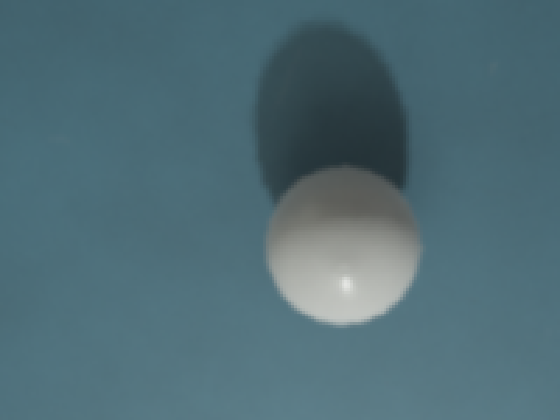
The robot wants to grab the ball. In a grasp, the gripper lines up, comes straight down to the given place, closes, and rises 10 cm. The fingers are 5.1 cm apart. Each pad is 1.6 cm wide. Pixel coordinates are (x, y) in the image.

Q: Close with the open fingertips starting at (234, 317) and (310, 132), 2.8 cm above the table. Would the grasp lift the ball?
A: No.
